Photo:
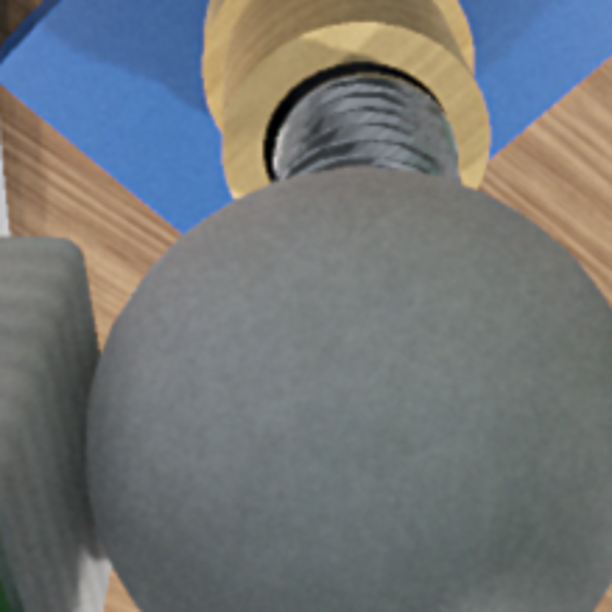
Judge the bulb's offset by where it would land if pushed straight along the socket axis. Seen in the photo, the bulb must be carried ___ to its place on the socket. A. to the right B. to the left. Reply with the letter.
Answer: B

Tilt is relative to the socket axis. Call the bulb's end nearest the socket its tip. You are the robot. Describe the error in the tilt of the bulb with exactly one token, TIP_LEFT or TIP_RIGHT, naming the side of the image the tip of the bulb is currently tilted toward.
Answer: TIP_RIGHT
